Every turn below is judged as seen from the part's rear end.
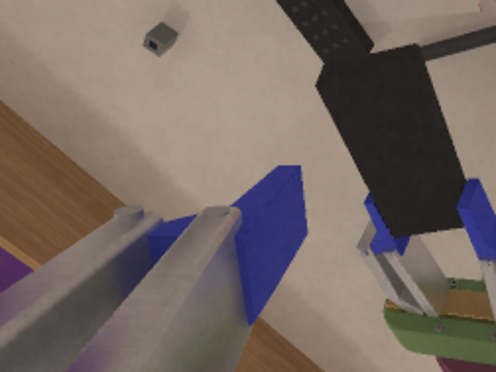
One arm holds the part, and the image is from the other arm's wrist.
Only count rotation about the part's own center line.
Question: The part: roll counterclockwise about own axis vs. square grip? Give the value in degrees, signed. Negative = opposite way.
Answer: -15
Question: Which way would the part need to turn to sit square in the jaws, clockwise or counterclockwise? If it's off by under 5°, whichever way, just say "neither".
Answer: Counterclockwise
